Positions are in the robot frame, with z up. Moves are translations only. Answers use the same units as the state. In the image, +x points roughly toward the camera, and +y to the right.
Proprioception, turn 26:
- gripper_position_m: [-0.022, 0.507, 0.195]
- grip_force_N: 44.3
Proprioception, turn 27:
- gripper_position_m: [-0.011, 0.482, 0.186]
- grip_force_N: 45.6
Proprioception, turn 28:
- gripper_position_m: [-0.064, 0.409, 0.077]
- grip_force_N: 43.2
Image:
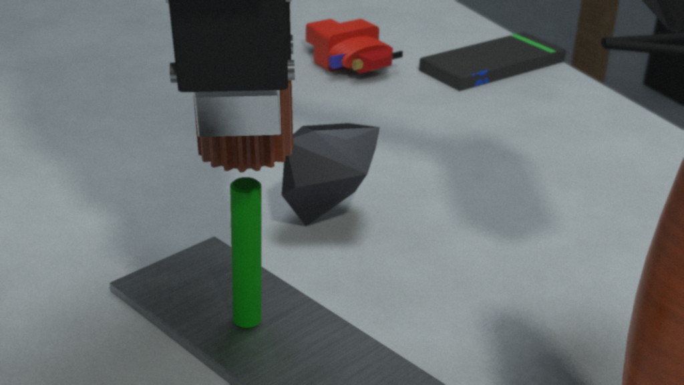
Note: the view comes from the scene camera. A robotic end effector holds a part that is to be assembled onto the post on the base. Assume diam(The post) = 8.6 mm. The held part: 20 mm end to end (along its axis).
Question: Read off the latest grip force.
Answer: 43.2 N

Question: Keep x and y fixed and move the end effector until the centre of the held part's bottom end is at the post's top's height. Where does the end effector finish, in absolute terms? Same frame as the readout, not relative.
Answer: [-0.064, 0.409, 0.066]

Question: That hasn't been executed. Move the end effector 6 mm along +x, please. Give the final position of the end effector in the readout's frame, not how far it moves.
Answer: [-0.058, 0.409, 0.077]
